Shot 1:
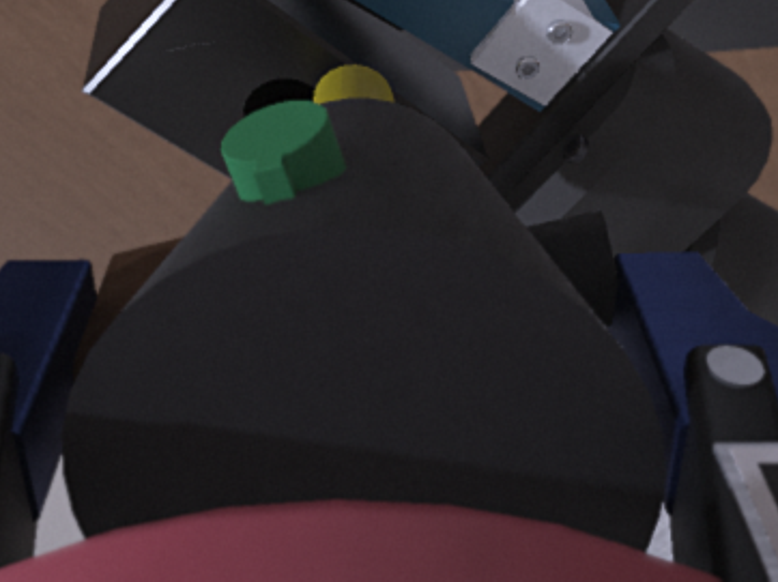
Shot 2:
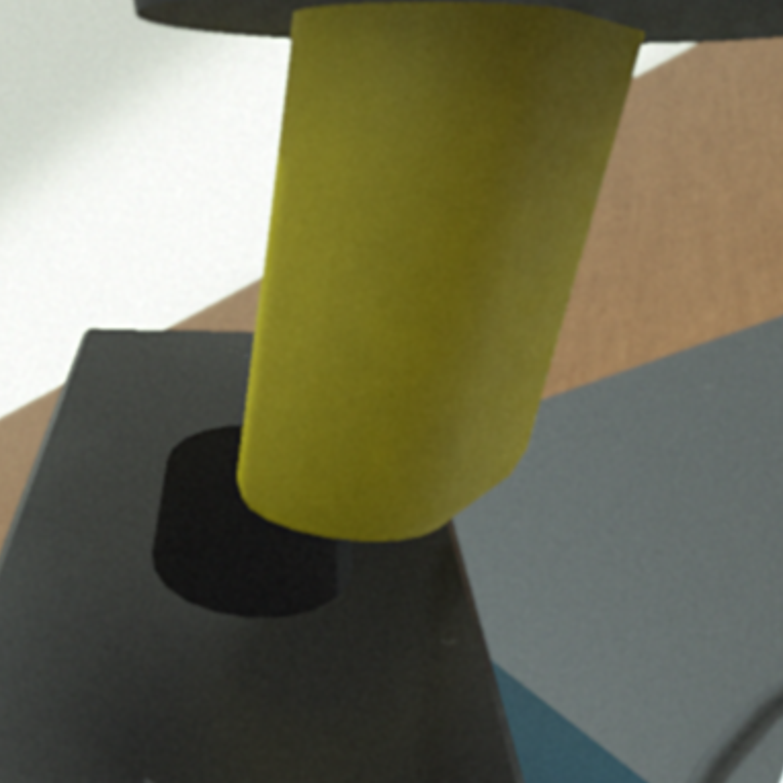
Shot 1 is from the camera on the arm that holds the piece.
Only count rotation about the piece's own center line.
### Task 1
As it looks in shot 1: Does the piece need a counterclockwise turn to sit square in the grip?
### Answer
No
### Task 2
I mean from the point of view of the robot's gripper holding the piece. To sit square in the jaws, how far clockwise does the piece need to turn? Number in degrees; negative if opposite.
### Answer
15
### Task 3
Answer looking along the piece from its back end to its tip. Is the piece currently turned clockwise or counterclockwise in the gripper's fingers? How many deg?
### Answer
Counterclockwise, 15°
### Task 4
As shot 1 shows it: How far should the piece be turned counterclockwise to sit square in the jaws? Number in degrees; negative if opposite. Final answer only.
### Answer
-15
